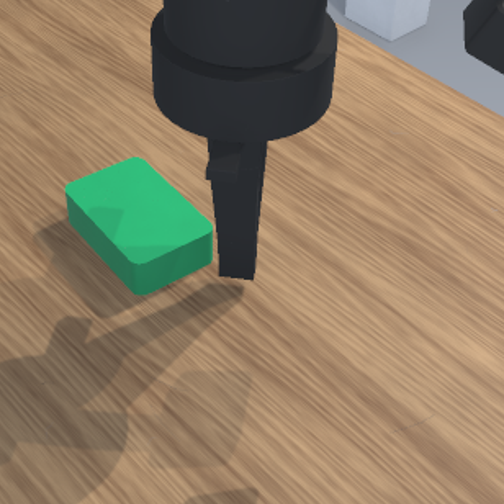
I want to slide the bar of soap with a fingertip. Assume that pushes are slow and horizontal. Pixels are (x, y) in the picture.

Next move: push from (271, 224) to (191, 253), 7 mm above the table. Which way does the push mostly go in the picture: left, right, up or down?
left

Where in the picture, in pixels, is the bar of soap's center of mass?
(138, 223)

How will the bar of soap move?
It slides, and turns clockwise by about 20° (seen from above).
